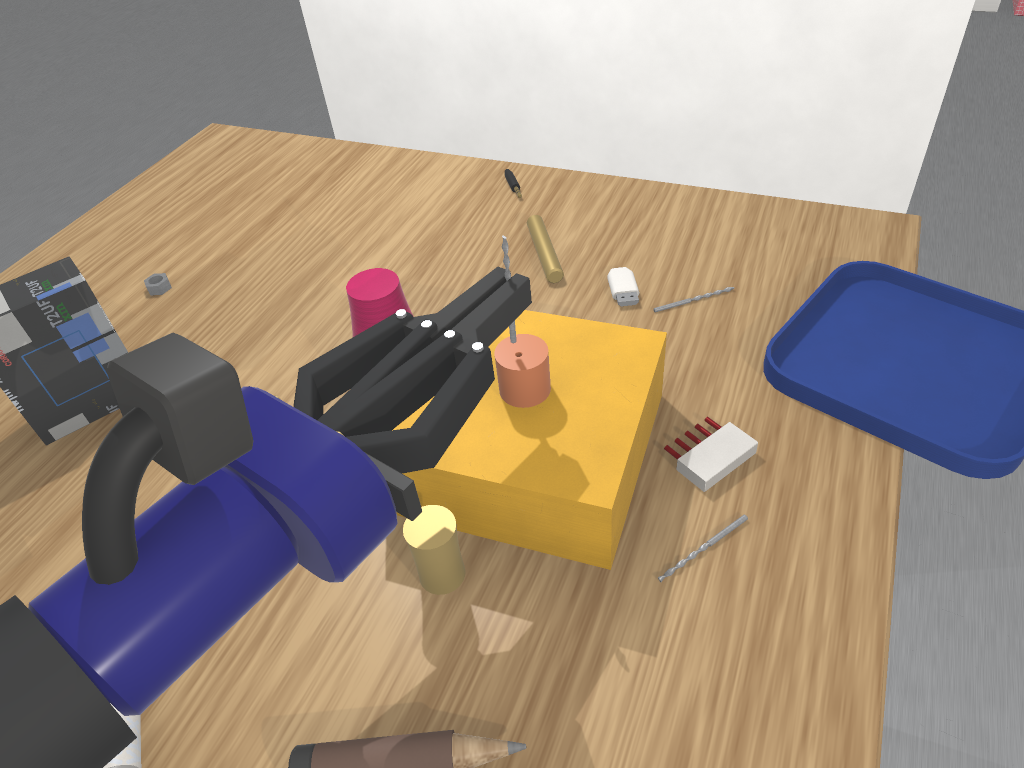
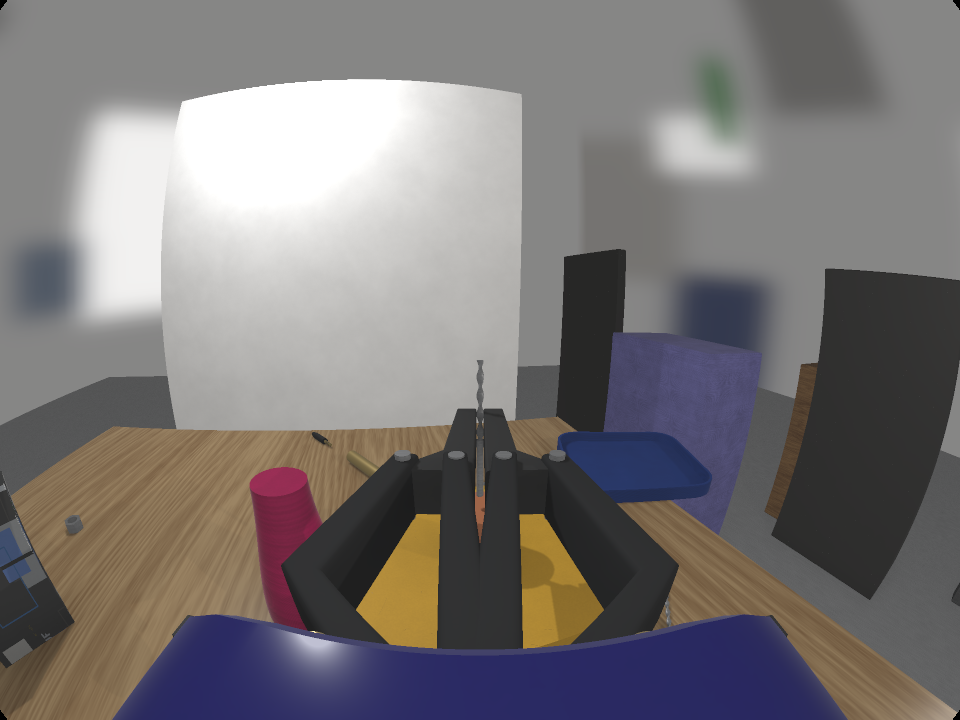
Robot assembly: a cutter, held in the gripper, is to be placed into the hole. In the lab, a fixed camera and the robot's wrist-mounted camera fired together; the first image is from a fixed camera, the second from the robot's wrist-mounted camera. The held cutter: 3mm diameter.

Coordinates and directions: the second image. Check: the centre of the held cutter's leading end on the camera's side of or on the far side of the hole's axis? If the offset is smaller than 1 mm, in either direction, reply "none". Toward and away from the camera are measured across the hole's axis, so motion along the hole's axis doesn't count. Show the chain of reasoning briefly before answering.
The second image: bottom at (479, 495), hole at (484, 509)
The first image: bottom at (513, 341), hole at (518, 354)
Let g be the gap along the axis, d the offset away from the second image's camera, and s the offset to the right in the second image
s ≈ -2.4 mm
In the second image it looks 6.0 mm out along the axis: 0.83 g + 0.56 d = 6.0
In the first image it looks -1.9 mm across the axis (right is positive): 0.66 d + 0.75 s = -1.9
Solving: g = 7.3 mm, d = -0.2 mm
Answer: none

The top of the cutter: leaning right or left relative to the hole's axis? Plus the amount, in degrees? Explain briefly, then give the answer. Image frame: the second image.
Bottom at (479, 495)
50 mm back along its center line: (480, 383)
If it were straight, that would be at (482, 384)
The difference has a component of 2.3 px left
At about 2.56 px/mm, that's 2.3 / 2.56 = 0.9 mm
Its top leans asin(0.9 / 50) = 1° that way, so its bottom points right
Answer: 1° left

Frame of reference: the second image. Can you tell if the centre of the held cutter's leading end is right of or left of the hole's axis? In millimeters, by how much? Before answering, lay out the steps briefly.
Bottom at (479, 495), hole at (484, 509)
Gap along the axis ≈ 7.3 mm
Pushed straight in, it lands at (479, 509)
Its miss has a component of 5.4 px left
Scale that way ≈ 2.27 px/mm
Offset = 5.4 / 2.27 = 2.4 mm
Answer: 2.4 mm left
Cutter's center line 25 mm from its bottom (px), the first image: (509, 300)
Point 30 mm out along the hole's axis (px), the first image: (513, 307)
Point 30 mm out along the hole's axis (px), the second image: (486, 448)
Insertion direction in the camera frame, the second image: [-0.02, 0.98, 0.18]
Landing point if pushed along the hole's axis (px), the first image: (514, 352)

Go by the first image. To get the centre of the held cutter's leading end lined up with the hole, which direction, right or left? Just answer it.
Right
